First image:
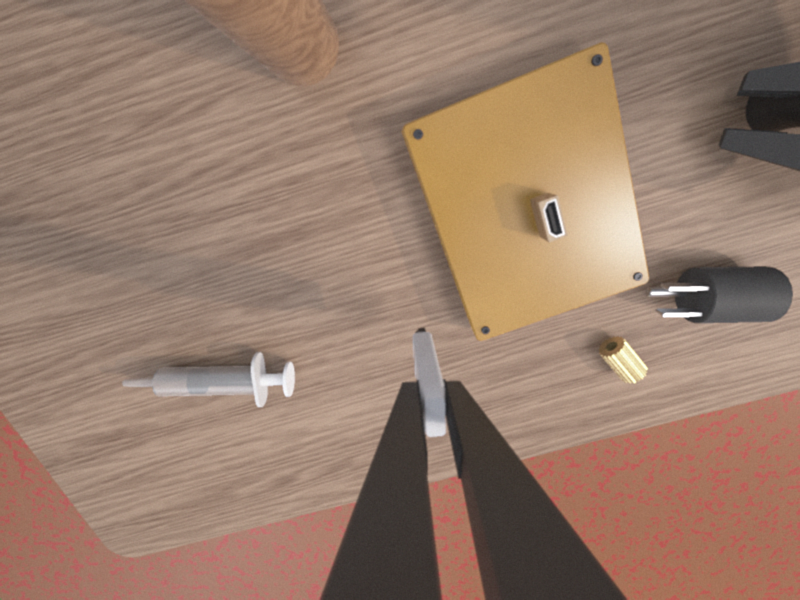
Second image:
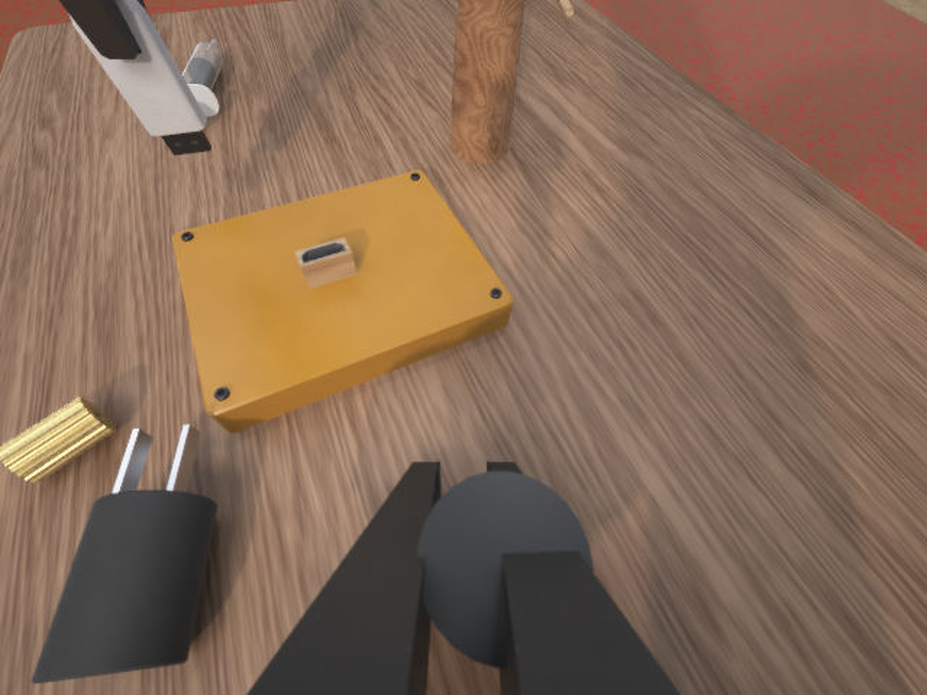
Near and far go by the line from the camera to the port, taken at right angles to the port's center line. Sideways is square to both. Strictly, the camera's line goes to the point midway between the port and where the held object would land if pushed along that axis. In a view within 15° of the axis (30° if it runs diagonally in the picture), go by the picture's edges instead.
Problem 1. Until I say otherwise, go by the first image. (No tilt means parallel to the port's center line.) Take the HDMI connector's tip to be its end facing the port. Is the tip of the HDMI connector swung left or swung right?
It's swung left.

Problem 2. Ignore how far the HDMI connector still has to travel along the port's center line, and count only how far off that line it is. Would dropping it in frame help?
No

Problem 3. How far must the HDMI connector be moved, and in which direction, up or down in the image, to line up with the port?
52.7 mm up

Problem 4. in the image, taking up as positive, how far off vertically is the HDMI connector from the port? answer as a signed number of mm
-52.7 mm

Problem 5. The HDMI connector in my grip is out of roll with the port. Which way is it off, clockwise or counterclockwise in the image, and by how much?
Clockwise, by 17°.

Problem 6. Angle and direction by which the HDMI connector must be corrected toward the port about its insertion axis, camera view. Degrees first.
17° counterclockwise

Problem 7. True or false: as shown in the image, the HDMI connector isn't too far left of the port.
False

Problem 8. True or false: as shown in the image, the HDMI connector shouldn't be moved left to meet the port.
True

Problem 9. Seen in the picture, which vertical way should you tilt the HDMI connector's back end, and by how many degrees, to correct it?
Up, 4°

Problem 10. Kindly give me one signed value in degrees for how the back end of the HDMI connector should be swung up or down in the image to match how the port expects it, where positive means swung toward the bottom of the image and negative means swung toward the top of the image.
-4°

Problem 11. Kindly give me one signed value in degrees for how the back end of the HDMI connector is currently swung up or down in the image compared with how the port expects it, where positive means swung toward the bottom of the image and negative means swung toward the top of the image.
+4°
